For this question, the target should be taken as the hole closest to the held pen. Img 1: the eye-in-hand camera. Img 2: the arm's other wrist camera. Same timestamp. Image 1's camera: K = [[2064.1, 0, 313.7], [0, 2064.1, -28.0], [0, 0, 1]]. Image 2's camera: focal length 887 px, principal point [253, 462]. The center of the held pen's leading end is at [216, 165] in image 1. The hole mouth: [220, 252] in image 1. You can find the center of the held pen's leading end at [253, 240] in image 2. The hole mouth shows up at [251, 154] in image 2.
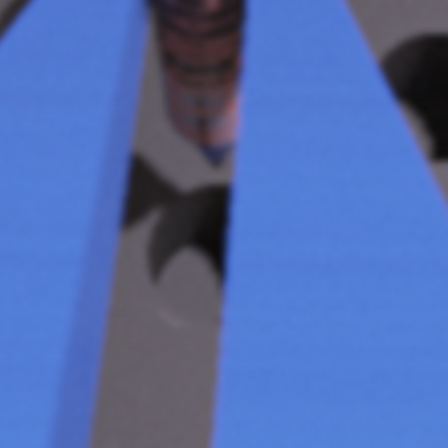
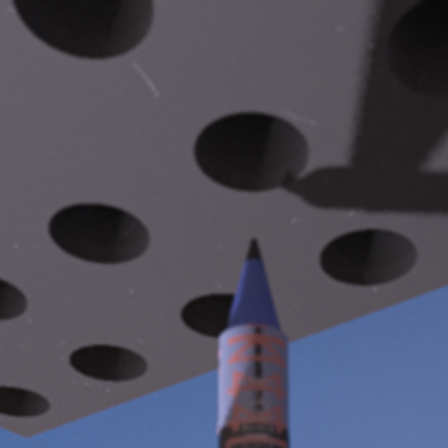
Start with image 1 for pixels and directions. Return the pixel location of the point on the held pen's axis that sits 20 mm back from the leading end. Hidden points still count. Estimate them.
[210, 89]

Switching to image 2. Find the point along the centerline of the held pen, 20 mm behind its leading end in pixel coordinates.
[253, 363]

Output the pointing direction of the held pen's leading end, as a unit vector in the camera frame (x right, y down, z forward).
[0.00, -0.94, 0.33]

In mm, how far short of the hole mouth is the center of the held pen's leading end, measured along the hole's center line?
10 mm

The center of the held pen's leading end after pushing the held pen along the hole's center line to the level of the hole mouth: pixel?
[255, 186]

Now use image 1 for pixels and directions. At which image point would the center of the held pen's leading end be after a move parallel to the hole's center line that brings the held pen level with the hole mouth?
[217, 194]

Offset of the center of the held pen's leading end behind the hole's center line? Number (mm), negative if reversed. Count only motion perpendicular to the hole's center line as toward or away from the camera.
7

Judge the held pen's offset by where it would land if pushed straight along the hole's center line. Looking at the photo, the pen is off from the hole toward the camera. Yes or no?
No

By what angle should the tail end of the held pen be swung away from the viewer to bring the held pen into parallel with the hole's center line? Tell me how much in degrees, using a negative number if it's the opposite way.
-2.6

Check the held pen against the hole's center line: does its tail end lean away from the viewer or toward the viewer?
Away
